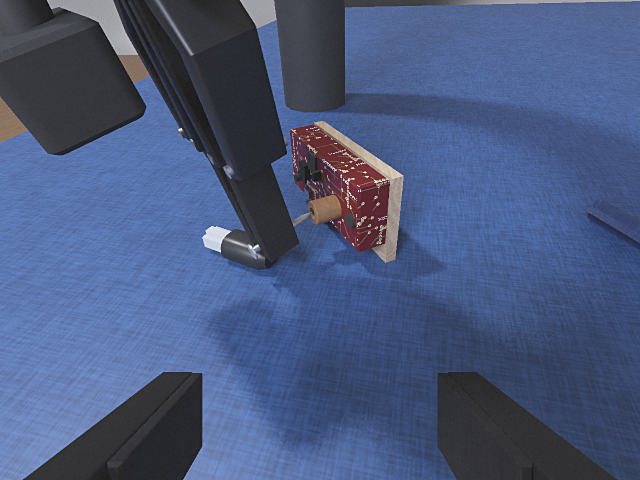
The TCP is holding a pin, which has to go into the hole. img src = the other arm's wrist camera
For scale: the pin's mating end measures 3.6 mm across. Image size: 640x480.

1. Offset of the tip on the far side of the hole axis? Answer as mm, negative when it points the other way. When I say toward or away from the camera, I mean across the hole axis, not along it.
-0.8
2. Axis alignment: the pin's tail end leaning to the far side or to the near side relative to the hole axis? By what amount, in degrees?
near side, 0.8 degrees
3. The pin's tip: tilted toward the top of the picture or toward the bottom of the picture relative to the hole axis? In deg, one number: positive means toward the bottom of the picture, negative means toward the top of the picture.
-16.2
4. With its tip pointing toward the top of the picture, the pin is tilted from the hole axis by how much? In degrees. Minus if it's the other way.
16.2
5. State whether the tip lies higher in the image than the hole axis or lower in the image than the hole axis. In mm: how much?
higher, 0.6 mm
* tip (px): x=312, y=212
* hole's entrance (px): x=312, y=213
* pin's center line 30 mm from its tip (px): x=262, y=244
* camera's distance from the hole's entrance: 19.3 cm
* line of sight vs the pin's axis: 71.2 degrees
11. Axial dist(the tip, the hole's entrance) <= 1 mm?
yes
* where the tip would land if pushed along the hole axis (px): x=312, y=212
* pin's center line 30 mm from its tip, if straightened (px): x=255, y=229
